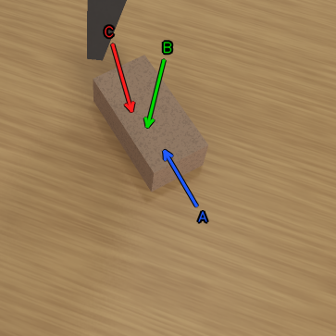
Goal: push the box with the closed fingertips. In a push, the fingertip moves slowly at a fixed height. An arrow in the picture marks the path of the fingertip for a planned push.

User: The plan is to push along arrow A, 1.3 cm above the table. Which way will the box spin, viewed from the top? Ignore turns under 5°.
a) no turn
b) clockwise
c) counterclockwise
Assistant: a
